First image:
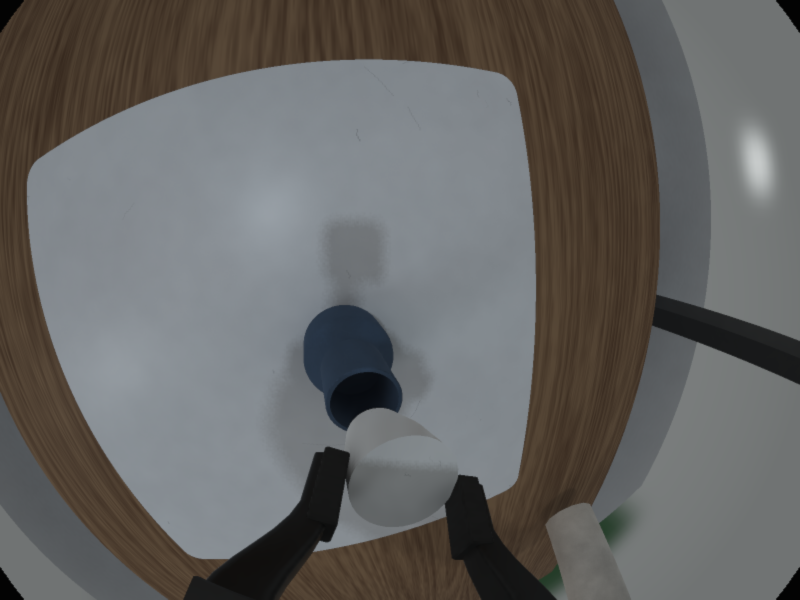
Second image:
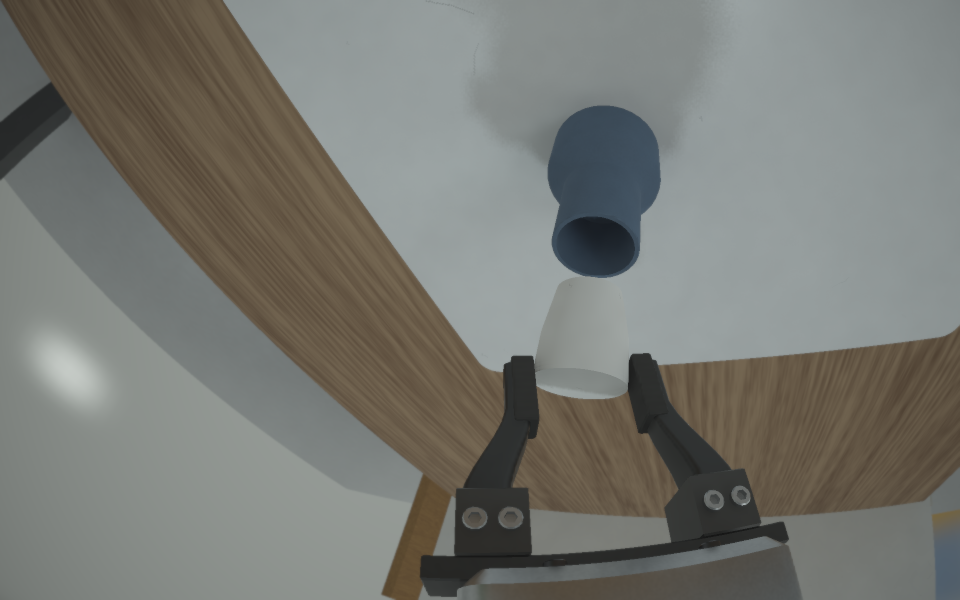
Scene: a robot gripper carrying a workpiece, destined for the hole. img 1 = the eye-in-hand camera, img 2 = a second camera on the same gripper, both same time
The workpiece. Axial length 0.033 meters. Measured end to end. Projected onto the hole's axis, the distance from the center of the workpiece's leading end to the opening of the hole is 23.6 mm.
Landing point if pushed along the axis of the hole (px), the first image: [364, 403]
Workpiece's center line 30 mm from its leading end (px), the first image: [403, 480]
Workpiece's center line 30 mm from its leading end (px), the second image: [580, 376]
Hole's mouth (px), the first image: [365, 402]
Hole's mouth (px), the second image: [595, 247]

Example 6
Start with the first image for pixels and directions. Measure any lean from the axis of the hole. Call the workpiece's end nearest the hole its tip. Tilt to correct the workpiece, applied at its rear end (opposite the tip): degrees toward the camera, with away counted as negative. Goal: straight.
-13°
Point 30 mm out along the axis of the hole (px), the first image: [382, 447]
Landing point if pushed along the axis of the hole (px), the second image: [595, 247]
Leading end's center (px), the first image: [377, 436]
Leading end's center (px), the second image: [589, 293]
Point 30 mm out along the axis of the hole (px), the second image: [586, 308]

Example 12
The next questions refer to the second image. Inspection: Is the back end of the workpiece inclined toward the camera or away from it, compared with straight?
The back end is inclined 13° away from the camera.
